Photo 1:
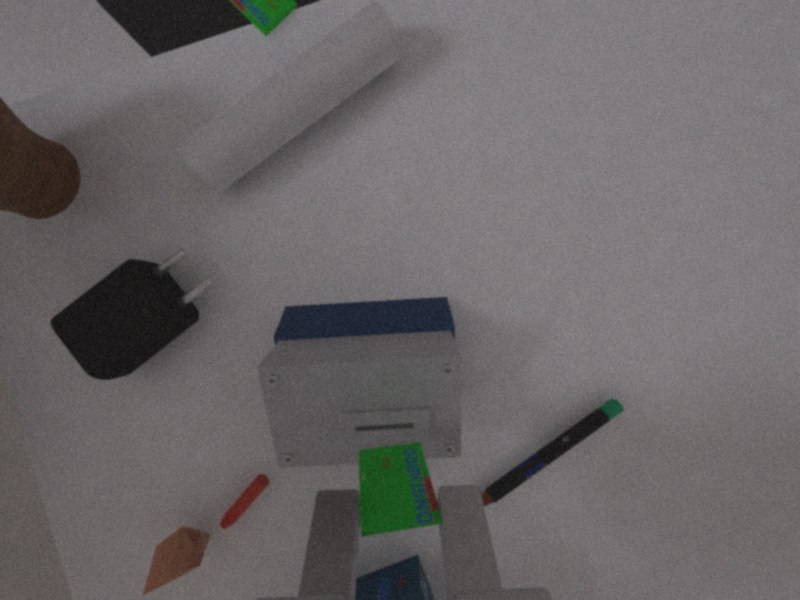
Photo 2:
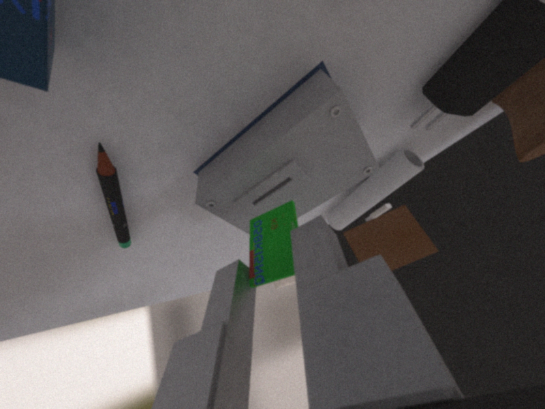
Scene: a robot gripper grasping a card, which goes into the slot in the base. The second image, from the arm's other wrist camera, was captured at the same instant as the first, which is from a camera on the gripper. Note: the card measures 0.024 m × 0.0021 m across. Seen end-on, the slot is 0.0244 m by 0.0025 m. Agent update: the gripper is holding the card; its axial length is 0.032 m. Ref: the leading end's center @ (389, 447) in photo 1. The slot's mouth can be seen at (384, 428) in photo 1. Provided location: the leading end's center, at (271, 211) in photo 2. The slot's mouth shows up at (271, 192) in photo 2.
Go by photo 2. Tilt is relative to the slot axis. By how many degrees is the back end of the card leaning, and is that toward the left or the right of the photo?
6°, toward the left.
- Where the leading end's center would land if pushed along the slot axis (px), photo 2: (267, 194)
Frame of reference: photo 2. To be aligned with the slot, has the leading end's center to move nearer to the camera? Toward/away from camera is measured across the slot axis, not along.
Yes
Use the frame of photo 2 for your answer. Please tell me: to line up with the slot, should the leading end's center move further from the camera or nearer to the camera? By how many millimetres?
Nearer, 1.0 mm
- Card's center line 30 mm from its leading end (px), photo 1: (401, 521)
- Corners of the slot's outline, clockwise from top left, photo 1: (355, 427), (413, 423), (413, 428), (356, 432)
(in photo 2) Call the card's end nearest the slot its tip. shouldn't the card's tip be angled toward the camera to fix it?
no
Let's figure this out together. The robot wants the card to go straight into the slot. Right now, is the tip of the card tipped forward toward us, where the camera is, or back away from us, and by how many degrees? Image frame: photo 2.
Forward toward us, 4 degrees.
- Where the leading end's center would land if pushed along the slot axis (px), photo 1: (389, 427)
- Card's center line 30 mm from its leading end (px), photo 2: (275, 274)
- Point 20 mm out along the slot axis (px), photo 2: (278, 223)
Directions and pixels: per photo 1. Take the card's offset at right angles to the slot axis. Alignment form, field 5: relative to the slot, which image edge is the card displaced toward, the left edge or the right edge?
Right edge
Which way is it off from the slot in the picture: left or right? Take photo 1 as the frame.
Right
